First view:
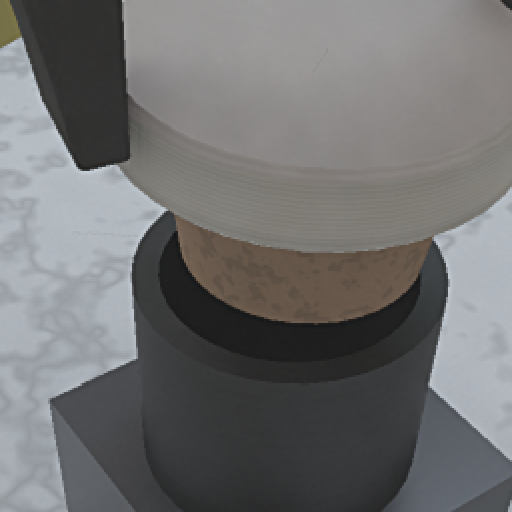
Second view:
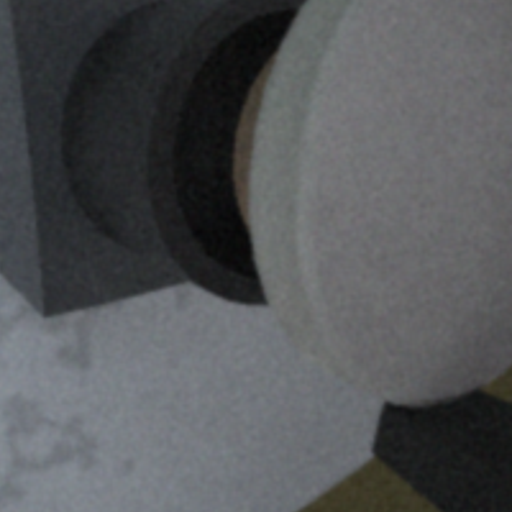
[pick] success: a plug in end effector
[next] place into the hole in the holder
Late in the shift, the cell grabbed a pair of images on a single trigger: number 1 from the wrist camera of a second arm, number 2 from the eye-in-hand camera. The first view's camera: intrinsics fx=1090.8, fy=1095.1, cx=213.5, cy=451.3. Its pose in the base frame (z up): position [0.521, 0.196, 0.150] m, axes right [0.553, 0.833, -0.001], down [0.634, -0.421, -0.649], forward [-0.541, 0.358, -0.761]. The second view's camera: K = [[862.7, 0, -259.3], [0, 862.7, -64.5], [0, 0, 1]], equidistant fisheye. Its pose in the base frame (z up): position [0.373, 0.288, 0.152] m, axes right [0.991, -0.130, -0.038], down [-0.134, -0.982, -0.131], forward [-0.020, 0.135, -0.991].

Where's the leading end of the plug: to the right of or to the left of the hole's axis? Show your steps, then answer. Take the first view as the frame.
Leading end at (301, 240), hole at (289, 269)
Gap along the axis ≈ 6.8 mm
Pushed straight in, it lands at (298, 282)
Its miss has a component of 10.0 px to the right
Scale that way ≈ 7.75 px/mm
Offset = 10.0 / 7.75 = 1.3 mm
So: Right
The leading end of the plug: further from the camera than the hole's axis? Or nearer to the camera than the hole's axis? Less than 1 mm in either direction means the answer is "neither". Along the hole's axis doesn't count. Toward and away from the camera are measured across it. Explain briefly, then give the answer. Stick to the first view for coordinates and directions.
The first view: leading end at (301, 240), hole at (289, 269)
The second view: leading end at (336, 149), hole at (288, 146)
Let g be the gap along the axis, d the offset away from the first view's camera, and s the offset to the right in the first view
s ≈ 1.3 mm
In the first view it looks 3.7 mm out along the axis: 0.77 g + 0.64 d = 3.7
In the second view it looks 6.1 mm out along the axis: 0.57 g - 0.78 d + 0.27 s = 6.1
Solving: g = 6.8 mm, d = -2.4 mm
So: Nearer
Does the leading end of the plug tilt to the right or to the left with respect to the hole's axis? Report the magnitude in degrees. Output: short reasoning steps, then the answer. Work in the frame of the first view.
Leading end at (301, 240)
20 mm back along its center line: (316, 94)
If it were straight, that would be at (312, 95)
The difference has a component of 3.4 px to the right
At about 9.13 px/mm, that's 3.4 / 9.13 = 0.4 mm
Its rear end leans asin(0.4 / 20) = 1° that way, so its leading end points to the left
So: Left, 1°
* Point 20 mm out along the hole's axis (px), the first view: (298, 135)
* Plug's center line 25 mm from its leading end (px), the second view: (479, 164)
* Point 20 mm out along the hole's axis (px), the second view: (387, 161)
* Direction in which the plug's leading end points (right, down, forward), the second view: [0.03, 0.15, 0.99]
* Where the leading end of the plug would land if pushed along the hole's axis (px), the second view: (305, 145)
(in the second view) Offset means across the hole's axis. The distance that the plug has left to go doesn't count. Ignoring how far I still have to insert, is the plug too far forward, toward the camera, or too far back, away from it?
It's too far back.
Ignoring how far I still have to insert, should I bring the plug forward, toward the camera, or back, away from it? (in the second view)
I should bring it forward.
